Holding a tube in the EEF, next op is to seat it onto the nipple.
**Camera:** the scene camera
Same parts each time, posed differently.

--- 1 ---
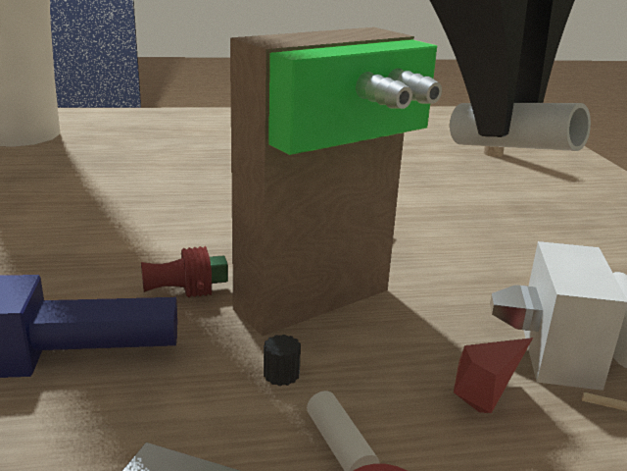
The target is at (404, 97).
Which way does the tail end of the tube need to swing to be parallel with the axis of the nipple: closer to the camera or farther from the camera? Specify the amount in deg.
Closer, 0.9°

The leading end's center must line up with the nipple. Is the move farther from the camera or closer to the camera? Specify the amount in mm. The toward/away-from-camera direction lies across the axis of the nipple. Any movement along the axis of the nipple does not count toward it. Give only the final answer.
Farther, 8 mm
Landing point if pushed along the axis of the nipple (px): (390, 100)

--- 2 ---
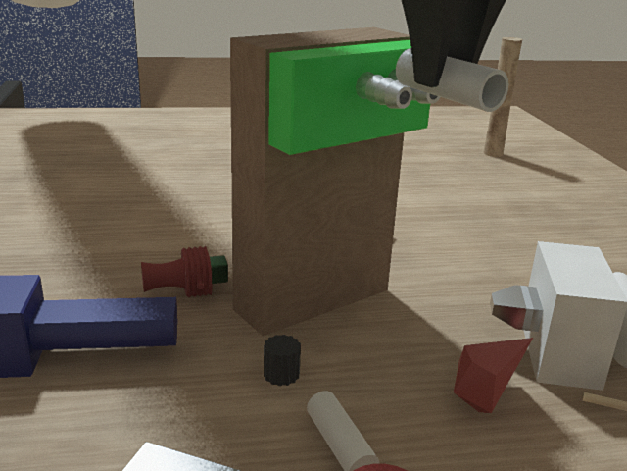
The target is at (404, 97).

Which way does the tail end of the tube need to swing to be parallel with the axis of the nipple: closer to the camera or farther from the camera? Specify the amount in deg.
Farther, 2.2°

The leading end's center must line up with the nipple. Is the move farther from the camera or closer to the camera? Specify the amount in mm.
Farther, 3 mm
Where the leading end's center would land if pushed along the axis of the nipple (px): (408, 66)

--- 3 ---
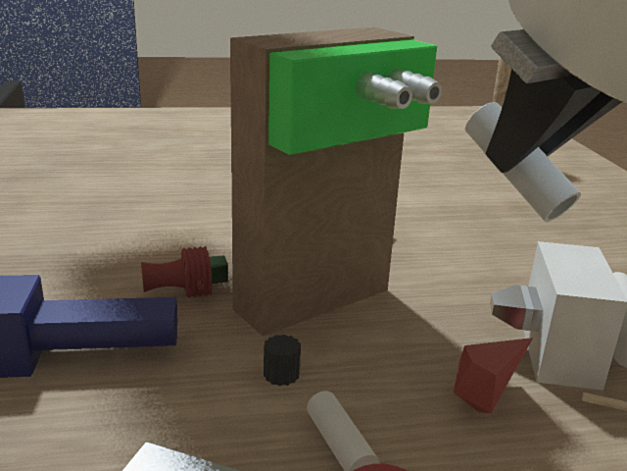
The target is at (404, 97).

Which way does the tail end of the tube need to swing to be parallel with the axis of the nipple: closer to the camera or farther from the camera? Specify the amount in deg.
Closer, 10.7°

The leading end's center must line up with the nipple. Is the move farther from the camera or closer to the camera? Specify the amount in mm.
Farther, 1 mm
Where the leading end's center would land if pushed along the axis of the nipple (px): (404, 93)

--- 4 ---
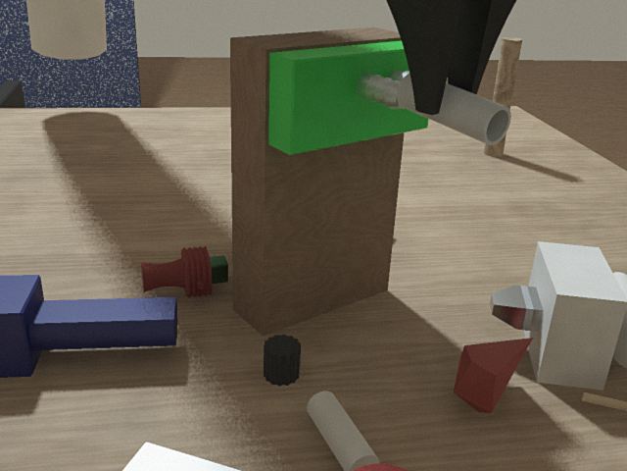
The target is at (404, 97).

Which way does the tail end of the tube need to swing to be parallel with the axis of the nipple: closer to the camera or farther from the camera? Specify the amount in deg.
Closer, 3.4°

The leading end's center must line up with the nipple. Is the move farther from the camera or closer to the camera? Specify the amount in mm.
Farther, 1 mm
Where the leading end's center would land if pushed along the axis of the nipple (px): (405, 88)

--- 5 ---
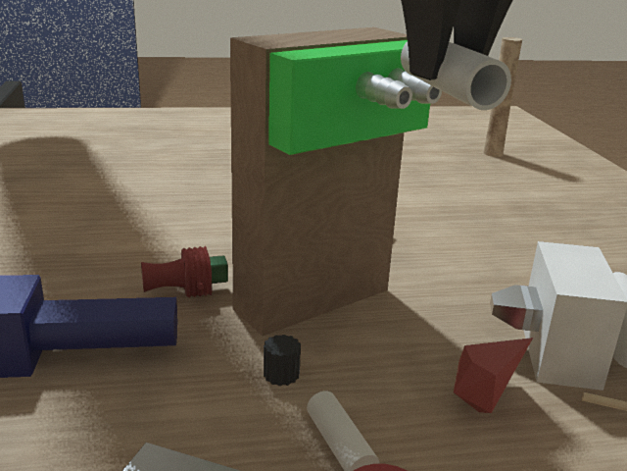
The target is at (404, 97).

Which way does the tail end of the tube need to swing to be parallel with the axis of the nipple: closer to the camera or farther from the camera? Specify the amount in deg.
Farther, 17.3°

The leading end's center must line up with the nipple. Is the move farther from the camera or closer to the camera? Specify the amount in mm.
Farther, 29 mm
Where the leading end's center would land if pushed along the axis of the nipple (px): (369, 42)

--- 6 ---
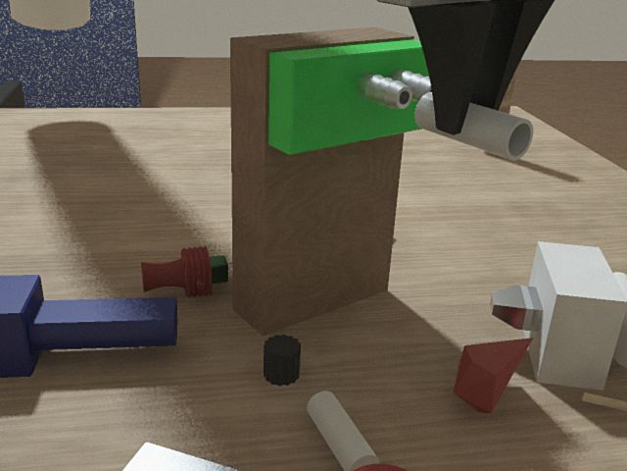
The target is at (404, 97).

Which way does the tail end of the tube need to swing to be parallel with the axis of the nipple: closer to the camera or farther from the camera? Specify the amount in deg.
Closer, 0.2°

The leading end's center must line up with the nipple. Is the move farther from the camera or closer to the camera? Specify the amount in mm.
Closer, 2 mm
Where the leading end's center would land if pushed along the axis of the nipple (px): (405, 103)

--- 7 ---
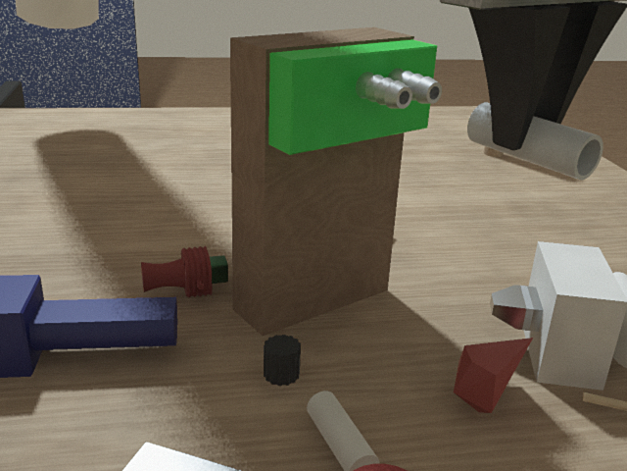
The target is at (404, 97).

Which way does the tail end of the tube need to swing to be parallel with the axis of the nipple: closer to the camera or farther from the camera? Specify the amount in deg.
0.0°

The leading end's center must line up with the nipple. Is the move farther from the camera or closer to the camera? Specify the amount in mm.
0 mm
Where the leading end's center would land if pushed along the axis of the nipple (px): (404, 97)

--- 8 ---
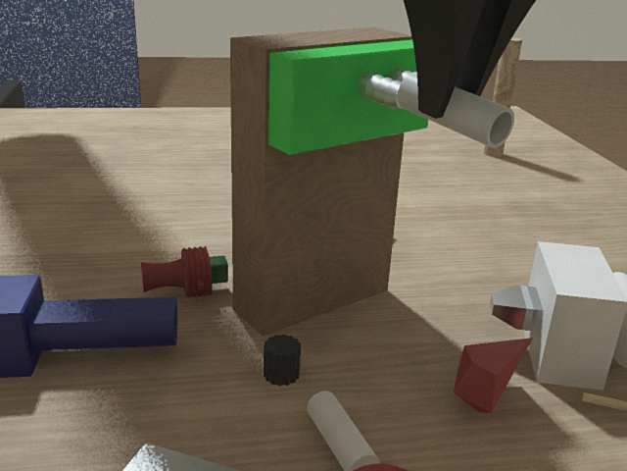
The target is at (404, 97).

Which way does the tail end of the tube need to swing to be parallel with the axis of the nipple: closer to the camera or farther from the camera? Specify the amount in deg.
Closer, 4.3°

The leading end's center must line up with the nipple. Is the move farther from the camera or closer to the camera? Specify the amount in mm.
Farther, 5 mm
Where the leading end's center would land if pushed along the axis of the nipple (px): (399, 87)
